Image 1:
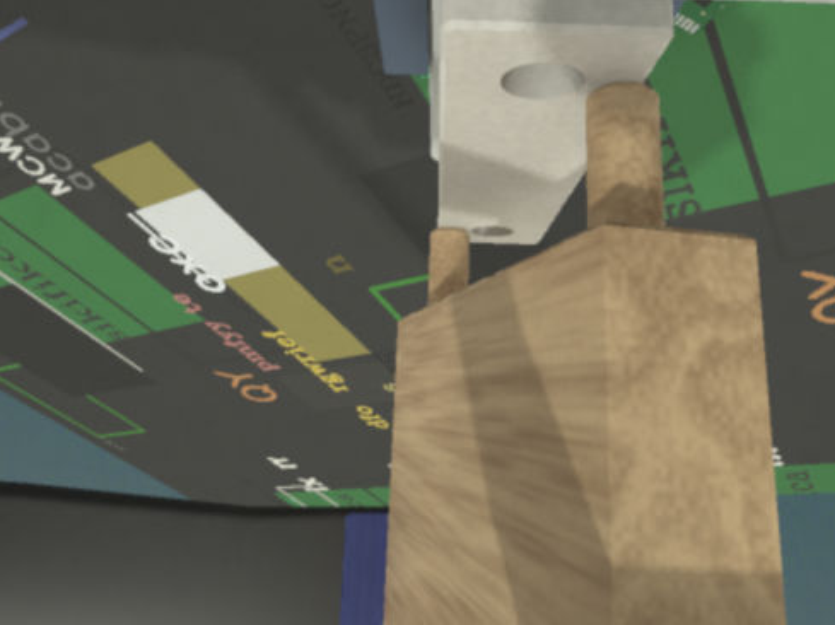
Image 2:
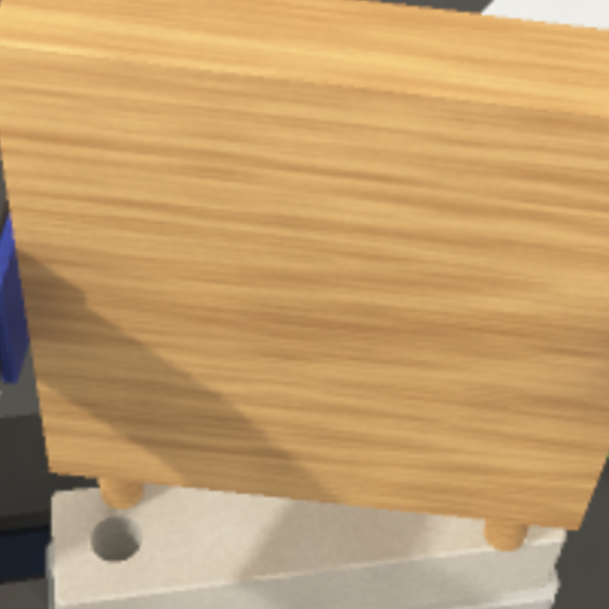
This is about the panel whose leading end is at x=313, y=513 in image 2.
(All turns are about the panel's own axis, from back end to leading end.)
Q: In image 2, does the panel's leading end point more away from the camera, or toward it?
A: away
